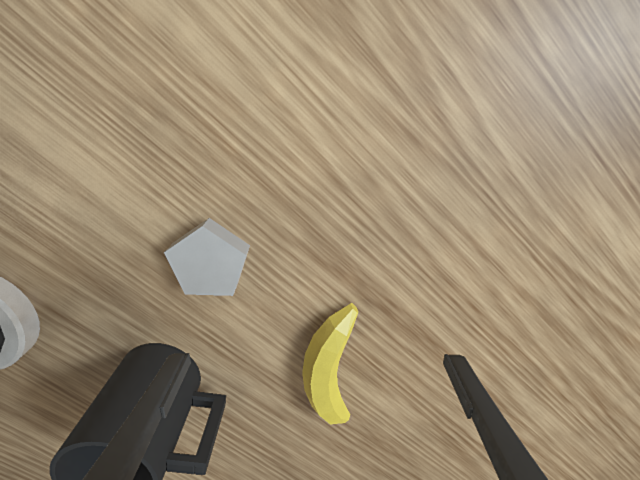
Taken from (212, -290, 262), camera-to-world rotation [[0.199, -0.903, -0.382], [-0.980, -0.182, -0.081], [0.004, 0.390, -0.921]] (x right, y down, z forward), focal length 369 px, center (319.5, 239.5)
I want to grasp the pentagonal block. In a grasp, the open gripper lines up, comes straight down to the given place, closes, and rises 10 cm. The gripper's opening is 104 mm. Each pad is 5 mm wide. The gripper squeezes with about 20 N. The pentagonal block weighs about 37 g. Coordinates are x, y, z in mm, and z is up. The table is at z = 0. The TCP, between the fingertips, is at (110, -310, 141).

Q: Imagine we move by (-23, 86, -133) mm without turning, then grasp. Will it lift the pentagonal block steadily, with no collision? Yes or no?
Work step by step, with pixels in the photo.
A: Open fingertips: (128, 242) and (268, 242)
Their height above the table: 9 mm
Way in: clear.
The fingers overlap it by 9 mm from their tips.
They meet a corner or a slope.
That's too steep for friction to hold.
Answer: No
